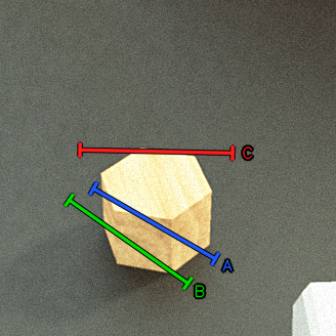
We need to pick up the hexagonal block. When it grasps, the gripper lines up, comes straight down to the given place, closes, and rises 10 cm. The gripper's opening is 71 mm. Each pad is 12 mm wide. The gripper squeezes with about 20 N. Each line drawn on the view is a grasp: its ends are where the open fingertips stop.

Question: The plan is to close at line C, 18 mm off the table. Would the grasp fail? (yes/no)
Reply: yes
